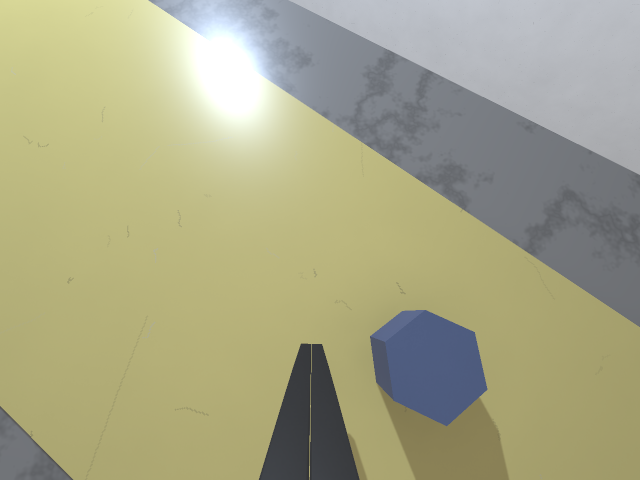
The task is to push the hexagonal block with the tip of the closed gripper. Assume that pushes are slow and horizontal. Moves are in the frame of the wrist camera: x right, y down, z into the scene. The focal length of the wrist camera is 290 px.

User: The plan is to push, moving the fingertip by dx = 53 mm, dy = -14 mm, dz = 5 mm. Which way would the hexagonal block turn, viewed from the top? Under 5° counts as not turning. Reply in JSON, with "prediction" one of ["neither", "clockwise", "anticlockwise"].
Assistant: {"prediction": "clockwise"}

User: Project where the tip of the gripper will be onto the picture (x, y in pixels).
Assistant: [430, 320]

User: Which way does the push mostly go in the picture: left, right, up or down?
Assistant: right

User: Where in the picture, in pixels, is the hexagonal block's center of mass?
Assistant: [421, 359]

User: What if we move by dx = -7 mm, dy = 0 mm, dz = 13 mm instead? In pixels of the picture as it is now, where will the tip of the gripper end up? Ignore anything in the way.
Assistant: [297, 345]

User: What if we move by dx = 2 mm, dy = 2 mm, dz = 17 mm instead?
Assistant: [315, 346]

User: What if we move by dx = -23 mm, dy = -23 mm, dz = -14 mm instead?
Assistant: [250, 310]

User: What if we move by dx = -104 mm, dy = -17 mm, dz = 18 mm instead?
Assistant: [99, 307]

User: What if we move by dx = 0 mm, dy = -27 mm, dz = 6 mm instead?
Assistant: [311, 290]

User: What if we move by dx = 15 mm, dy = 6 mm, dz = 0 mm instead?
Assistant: [345, 371]
